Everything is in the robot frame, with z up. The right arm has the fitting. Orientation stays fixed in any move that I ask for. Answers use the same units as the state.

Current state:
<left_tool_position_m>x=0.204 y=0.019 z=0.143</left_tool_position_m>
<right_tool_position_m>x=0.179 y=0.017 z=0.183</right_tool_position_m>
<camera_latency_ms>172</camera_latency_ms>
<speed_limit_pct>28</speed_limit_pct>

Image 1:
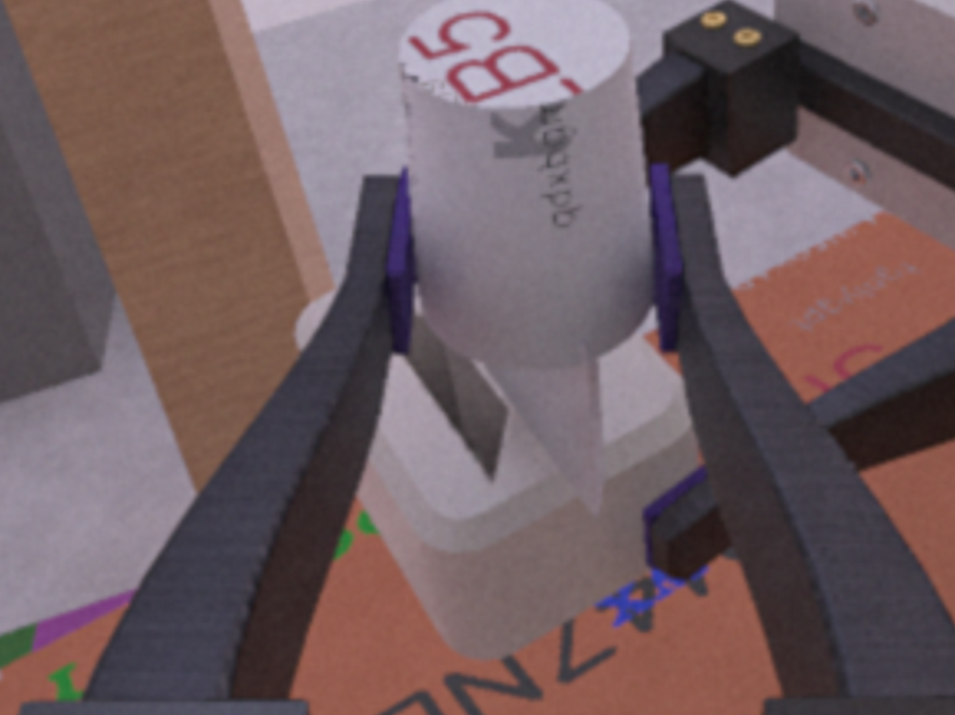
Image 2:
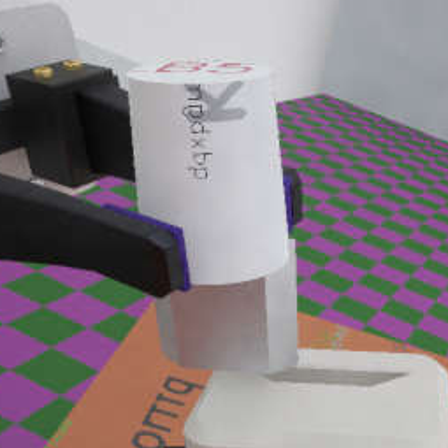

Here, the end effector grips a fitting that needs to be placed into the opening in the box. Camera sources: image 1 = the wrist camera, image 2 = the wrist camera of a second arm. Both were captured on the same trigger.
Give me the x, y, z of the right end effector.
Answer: x=0.179 y=0.017 z=0.183
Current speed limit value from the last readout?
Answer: 28%
